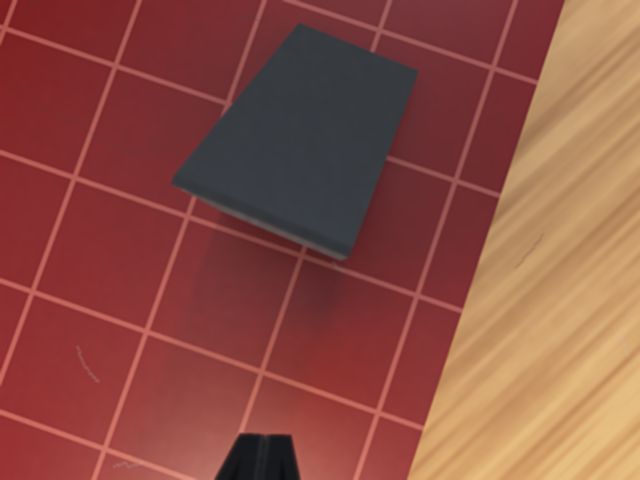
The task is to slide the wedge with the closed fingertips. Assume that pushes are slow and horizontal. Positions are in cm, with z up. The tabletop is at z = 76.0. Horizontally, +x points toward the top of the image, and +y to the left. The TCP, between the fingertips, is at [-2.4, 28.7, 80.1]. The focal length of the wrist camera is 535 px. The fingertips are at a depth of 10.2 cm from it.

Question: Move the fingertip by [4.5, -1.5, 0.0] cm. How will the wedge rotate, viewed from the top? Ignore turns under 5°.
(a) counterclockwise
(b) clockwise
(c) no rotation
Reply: a

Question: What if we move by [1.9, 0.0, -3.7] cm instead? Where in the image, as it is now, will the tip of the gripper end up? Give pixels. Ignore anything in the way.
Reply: [282, 340]

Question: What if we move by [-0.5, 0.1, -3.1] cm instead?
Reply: [274, 439]
